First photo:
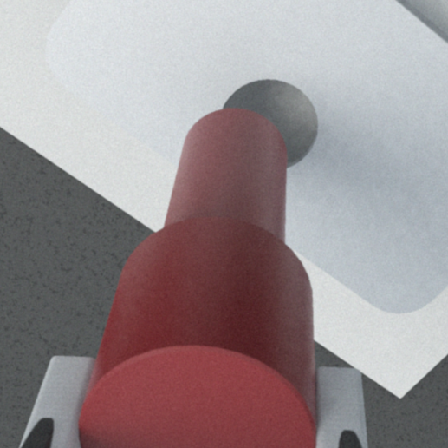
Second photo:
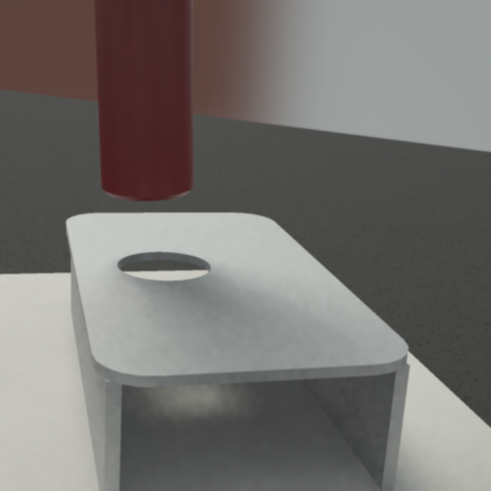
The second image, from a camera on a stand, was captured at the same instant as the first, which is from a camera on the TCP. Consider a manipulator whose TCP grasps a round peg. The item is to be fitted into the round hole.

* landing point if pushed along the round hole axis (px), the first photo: (238, 123)
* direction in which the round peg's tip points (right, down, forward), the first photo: [0.01, -0.48, 0.88]
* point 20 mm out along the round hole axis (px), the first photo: (267, 159)
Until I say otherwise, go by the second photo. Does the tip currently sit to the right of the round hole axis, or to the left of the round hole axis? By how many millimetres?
left, 5.1 mm
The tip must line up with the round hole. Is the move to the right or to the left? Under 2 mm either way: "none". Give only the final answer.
right
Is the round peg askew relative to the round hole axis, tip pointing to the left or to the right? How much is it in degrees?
right, 3°
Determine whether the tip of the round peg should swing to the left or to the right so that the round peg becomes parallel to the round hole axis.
left
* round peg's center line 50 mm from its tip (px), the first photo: (219, 275)
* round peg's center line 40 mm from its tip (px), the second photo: (144, 35)
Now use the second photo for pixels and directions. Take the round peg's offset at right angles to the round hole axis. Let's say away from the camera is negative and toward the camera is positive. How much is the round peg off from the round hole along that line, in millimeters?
-5.7 mm
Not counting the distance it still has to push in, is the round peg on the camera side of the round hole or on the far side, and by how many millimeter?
On the far side, 5.7 mm.
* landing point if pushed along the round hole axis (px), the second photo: (145, 258)
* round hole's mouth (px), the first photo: (268, 126)
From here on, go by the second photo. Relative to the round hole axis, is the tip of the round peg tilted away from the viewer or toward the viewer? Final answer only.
away
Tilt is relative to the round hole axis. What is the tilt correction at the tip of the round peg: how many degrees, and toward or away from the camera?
2° toward the camera
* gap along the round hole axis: 18.8 mm
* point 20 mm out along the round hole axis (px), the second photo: (167, 191)
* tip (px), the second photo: (147, 190)
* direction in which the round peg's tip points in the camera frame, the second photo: [-0.02, 0.95, 0.31]
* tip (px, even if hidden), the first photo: (235, 153)
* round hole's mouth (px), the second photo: (164, 265)
